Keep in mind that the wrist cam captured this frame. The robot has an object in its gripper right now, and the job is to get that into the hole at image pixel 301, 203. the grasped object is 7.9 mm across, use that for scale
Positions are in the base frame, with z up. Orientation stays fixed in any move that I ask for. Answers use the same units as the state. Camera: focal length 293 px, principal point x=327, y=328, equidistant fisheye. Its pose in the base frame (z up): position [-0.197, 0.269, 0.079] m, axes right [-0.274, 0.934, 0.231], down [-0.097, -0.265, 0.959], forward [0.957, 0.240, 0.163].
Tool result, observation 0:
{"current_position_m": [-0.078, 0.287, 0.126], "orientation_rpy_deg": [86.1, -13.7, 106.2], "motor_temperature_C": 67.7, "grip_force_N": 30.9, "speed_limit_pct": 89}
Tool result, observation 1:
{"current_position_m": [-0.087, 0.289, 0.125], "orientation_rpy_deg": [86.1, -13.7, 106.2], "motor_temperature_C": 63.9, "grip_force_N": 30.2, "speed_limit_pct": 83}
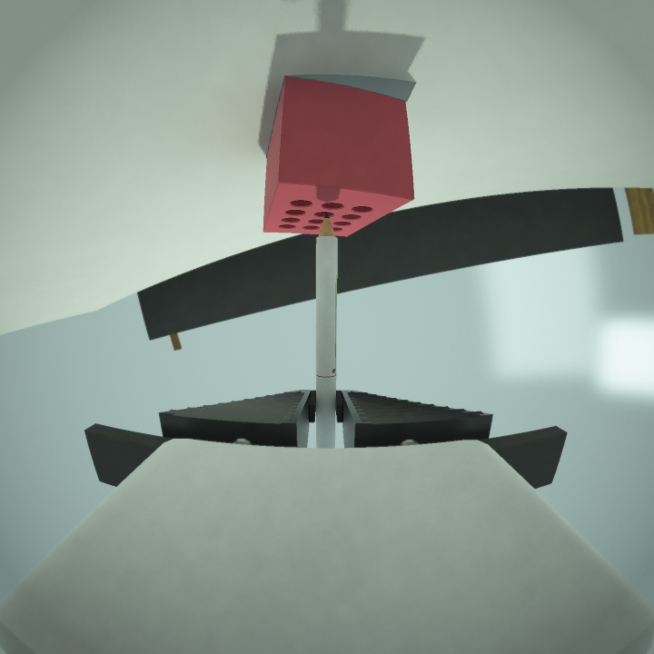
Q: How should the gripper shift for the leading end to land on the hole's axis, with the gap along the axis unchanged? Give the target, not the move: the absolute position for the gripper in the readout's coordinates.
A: [-0.084, 0.280, 0.123]
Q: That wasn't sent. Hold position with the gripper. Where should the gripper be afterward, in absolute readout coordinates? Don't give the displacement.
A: [-0.087, 0.289, 0.125]
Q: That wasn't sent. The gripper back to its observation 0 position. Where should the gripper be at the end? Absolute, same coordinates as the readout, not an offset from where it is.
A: [-0.078, 0.287, 0.126]
